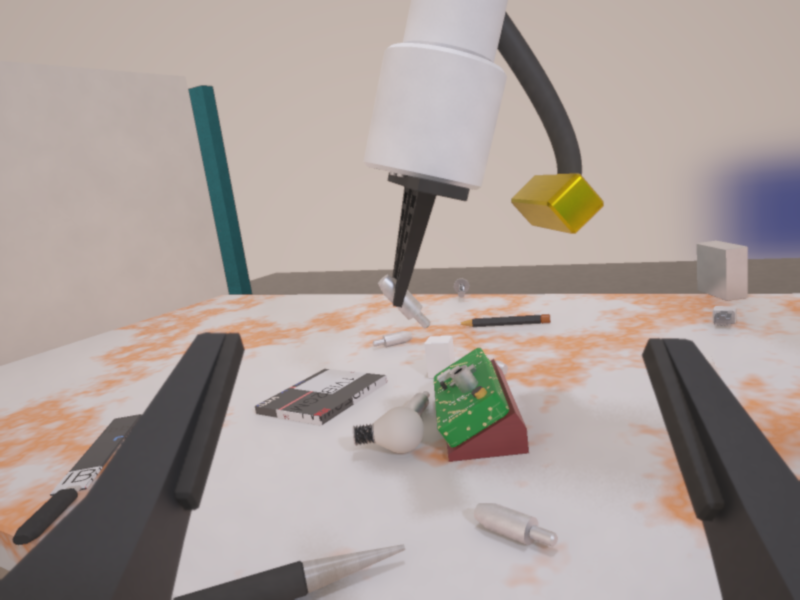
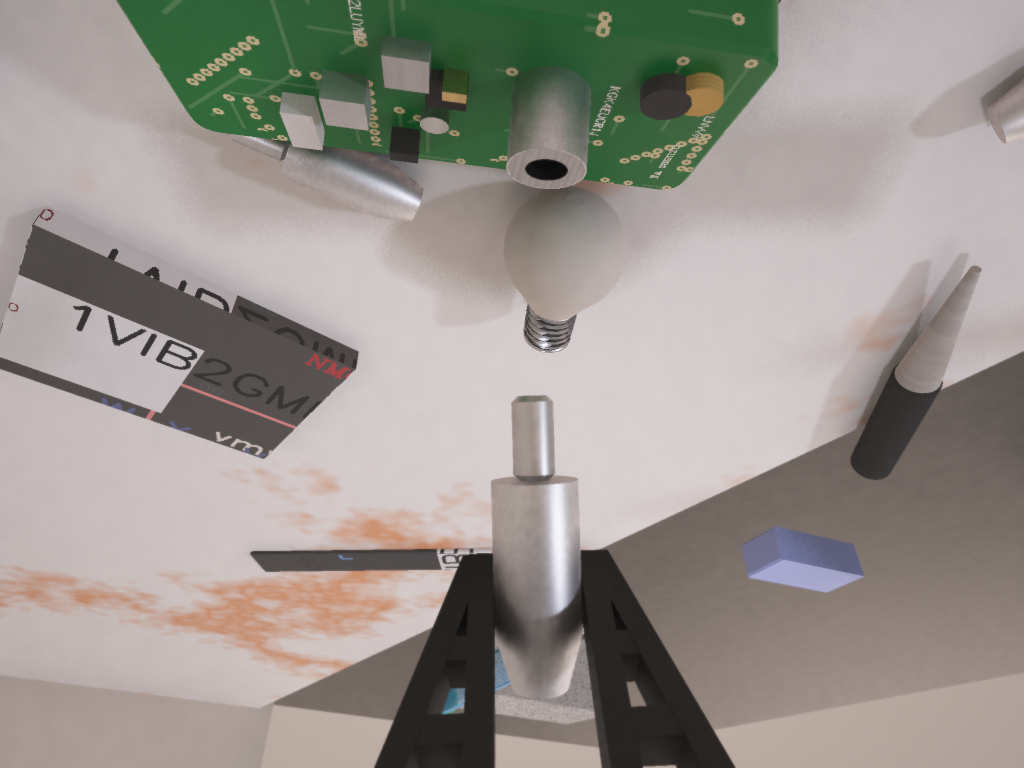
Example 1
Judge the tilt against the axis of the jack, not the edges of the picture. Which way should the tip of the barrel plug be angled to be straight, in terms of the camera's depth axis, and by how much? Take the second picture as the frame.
Away from the camera, 8.2°
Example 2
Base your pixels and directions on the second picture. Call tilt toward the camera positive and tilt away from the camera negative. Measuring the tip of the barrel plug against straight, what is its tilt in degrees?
+8.2°
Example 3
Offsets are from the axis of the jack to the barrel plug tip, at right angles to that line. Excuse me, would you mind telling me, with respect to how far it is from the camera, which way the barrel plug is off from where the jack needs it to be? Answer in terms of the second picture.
Too near the camera
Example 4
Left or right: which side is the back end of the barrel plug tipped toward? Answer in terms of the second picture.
Right
